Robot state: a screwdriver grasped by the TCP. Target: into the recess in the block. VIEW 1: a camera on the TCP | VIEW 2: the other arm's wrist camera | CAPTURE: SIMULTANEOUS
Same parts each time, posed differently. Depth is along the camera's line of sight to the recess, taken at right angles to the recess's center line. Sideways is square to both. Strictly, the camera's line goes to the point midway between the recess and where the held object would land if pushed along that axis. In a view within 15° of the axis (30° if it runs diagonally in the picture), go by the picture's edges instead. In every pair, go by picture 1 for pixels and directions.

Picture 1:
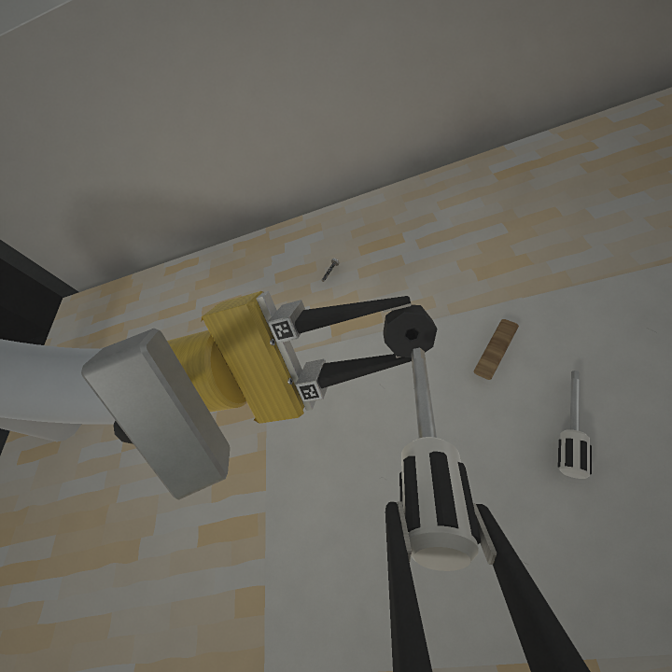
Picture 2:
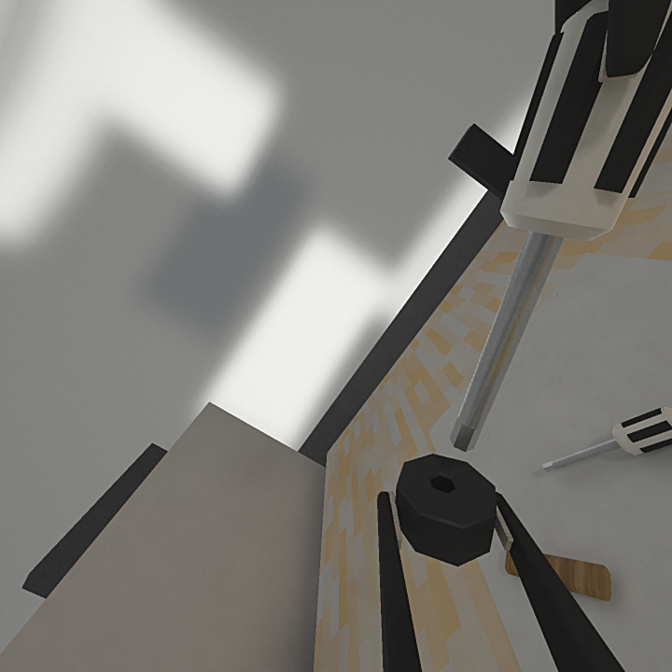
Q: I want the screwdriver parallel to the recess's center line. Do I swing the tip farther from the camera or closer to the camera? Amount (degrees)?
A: 8° farther
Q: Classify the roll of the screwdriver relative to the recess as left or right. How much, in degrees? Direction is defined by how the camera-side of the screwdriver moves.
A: 1° left
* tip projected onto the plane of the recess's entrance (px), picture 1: [413, 340]

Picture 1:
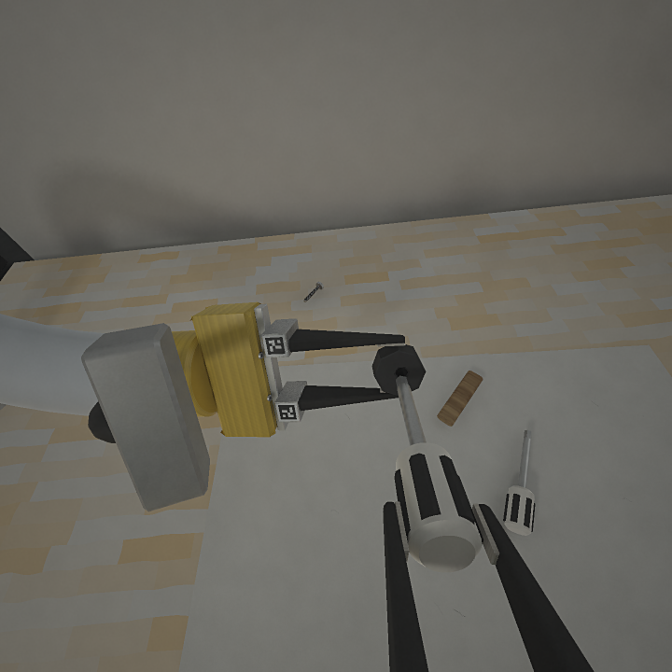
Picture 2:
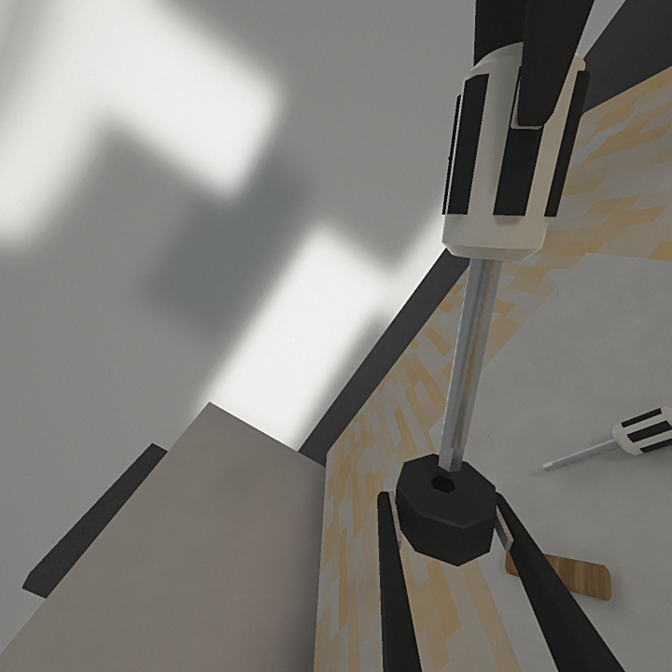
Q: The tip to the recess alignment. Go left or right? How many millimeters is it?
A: 2 mm right
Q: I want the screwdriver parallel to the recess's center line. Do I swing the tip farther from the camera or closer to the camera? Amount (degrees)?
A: 1° farther
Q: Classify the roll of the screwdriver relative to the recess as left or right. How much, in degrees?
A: 17° right
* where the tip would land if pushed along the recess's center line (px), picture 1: [399, 374]

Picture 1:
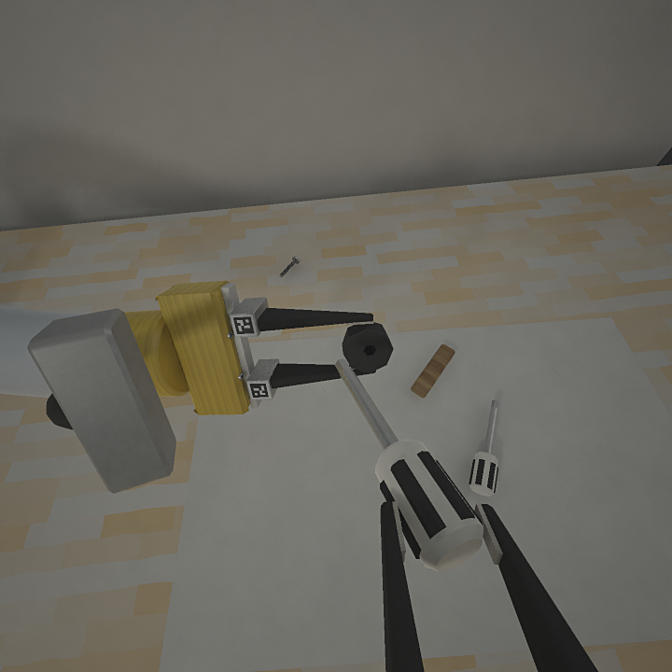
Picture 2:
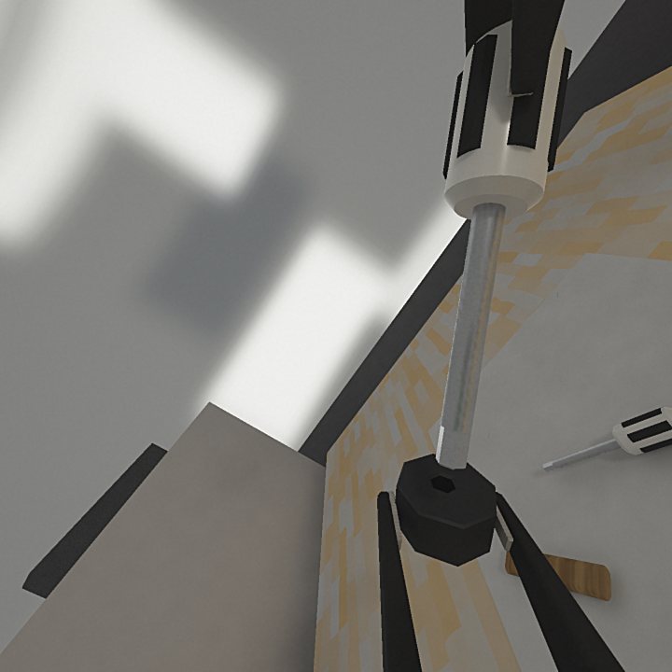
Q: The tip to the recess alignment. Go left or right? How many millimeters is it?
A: 20 mm right
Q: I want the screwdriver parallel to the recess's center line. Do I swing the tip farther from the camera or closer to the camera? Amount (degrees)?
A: 10° farther
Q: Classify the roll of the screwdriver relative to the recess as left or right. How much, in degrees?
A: 7° right
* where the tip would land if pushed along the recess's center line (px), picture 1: [338, 345]

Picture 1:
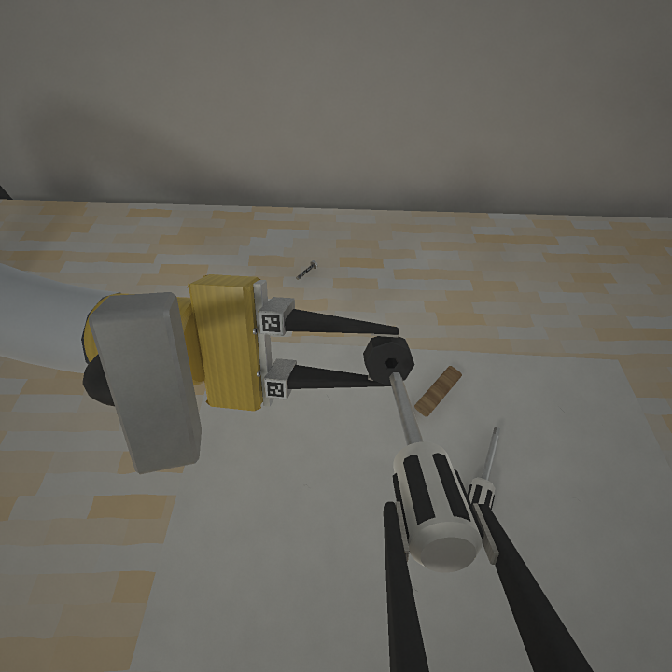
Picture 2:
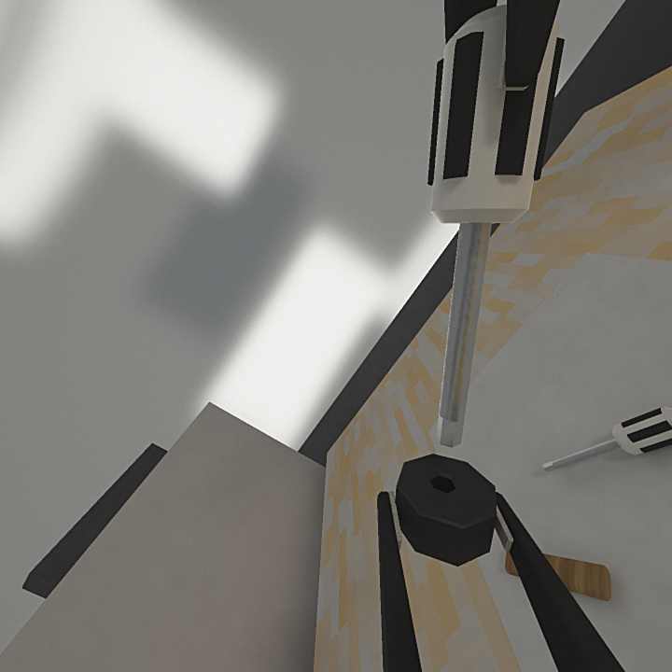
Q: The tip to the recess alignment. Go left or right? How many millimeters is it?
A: 0 mm
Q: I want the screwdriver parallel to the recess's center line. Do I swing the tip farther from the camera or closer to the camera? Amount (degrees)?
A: 0°
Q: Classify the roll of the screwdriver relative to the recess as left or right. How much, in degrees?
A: 0°
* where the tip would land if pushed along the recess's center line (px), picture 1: [391, 364]

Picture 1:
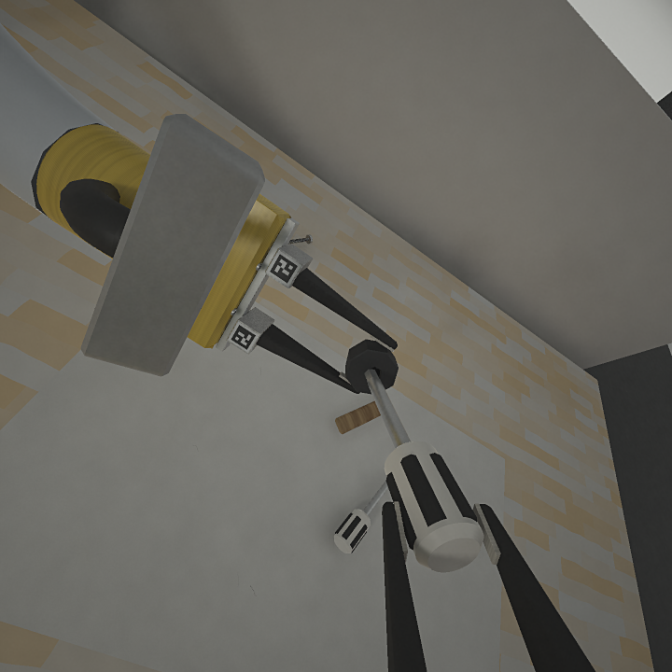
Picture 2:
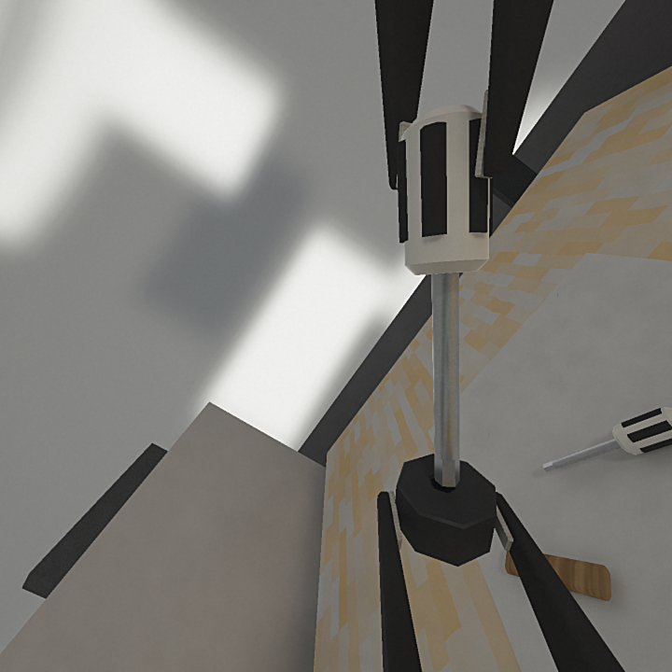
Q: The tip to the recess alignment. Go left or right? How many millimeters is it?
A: 2 mm right
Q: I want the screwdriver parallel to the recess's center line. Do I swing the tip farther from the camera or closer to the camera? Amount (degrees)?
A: 4° farther
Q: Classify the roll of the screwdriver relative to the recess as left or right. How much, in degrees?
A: 21° left
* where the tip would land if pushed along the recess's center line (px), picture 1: [369, 370]
